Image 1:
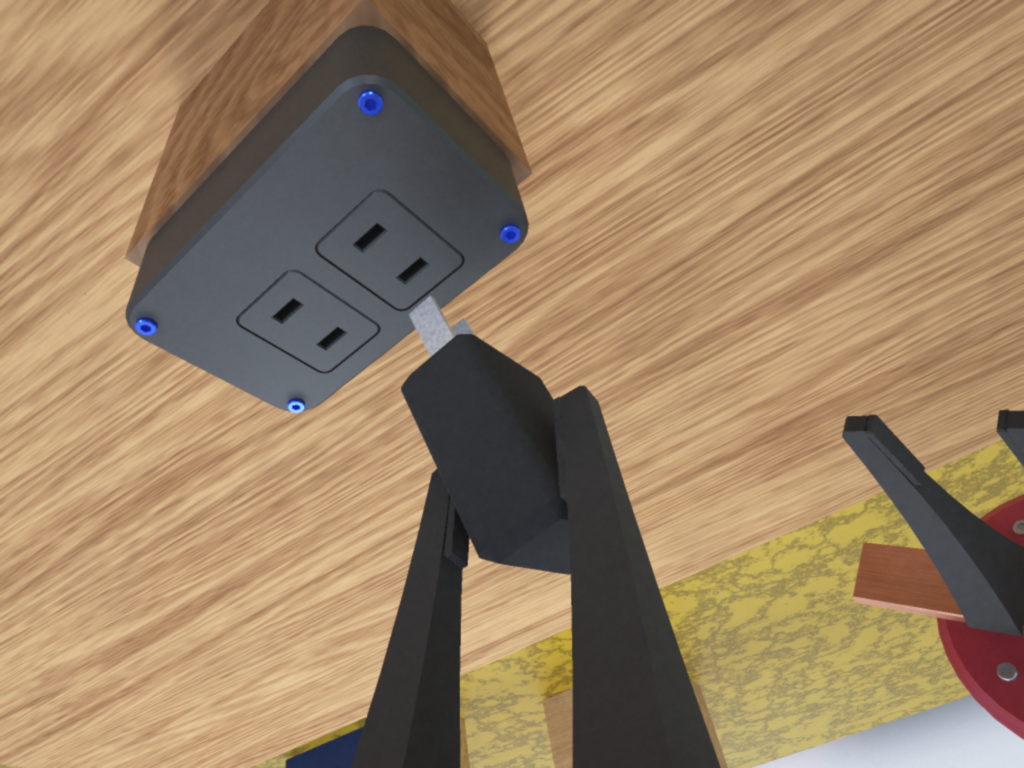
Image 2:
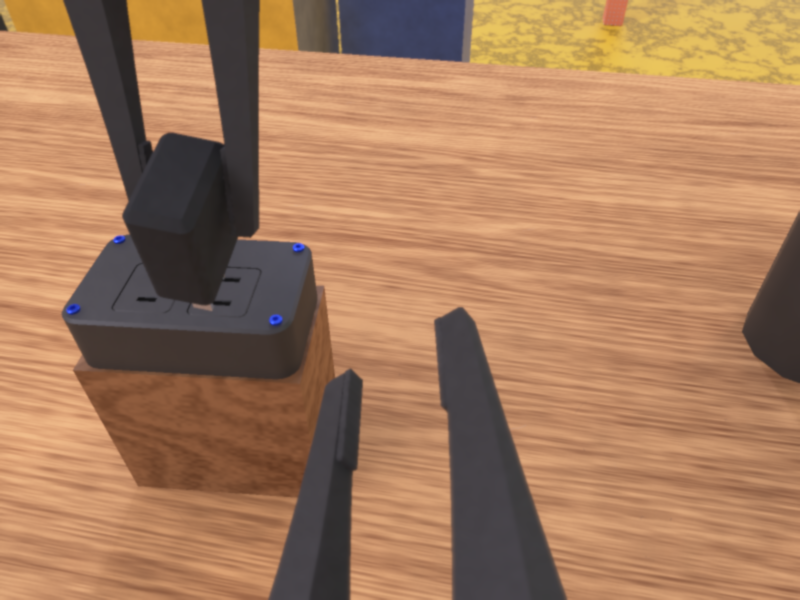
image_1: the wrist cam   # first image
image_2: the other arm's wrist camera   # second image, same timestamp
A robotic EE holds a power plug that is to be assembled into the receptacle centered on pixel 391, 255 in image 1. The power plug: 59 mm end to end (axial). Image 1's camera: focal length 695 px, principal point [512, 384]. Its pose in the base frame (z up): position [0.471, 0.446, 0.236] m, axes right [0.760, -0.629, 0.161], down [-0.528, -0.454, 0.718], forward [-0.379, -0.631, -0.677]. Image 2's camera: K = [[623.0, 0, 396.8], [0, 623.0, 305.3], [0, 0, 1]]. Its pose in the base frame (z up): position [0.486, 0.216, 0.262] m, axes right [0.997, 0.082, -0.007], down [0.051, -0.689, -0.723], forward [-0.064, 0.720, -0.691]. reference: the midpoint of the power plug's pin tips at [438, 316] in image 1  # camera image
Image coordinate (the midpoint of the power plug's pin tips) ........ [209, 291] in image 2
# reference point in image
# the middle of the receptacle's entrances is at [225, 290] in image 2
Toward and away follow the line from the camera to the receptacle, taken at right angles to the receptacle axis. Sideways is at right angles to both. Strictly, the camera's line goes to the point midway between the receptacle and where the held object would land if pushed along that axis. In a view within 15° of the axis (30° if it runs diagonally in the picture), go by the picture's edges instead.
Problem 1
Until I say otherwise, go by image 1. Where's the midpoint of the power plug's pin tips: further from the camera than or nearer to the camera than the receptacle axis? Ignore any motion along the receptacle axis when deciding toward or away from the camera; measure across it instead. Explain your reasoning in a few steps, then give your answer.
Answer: Image 1: leading end at [438, 316], receptacle at [391, 255]
Image 2: leading end at [209, 291], receptacle at [225, 290]
Let g be the gap along the axis, d the offset away from image 1's camera, and s the offset to the right in image 1
s ≈ 8.6 mm
In image 1 it looks 13.6 mm out along the axis: 0.58 g + 0.81 d - 0.04 s = 13.6
In image 2 it looks 0.8 mm out along the axis: 0.76 g - 0.26 d - 0.59 s = 0.8
Solving: g = 10.9 mm, d = 9.4 mm
Final answer: Further

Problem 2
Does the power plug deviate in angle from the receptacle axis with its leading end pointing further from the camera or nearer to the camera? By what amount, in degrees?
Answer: Nearer, 7°

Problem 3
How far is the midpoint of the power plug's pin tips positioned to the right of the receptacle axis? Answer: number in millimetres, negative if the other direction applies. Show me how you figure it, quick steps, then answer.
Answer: Leading end at [438, 316], receptacle at [391, 255]
Gap along the axis ≈ 11.0 mm
Pushed straight in, it lands at [434, 285]
Its miss has a component of 38.7 px to the right
Scale that way ≈ 4.49 px/mm
Offset = 38.7 / 4.49 = 8.6 mm
Final answer: +8.6

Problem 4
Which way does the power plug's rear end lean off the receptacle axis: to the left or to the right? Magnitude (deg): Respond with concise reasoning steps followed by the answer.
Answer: Leading end at [438, 316]
50 mm back along its center line: [541, 505]
If it were straight, that would be at [464, 507]
The difference has a component of 79.8 px to the right
At about 5.65 px/mm, that's 79.8 / 5.65 = 14.1 mm
Its rear end leans asin(14.1 / 50) = 16° that way, so its leading end points to the left
Final answer: Right, 16°
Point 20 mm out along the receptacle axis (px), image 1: [396, 314]
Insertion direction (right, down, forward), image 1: [-0.16, -0.72, 0.68]
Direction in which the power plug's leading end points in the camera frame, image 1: [-0.43, -0.74, 0.52]
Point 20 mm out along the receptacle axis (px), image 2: [213, 247]
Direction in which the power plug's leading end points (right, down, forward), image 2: [-0.11, 0.49, 0.86]
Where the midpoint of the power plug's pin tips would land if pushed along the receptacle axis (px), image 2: [216, 314]

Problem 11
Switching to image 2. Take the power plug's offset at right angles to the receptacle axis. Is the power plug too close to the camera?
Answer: Yes.

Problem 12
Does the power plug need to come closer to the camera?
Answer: No.

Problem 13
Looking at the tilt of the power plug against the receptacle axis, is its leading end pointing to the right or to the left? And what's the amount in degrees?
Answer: 0°

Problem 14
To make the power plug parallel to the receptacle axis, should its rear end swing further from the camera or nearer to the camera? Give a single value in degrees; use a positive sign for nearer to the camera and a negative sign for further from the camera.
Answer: -18
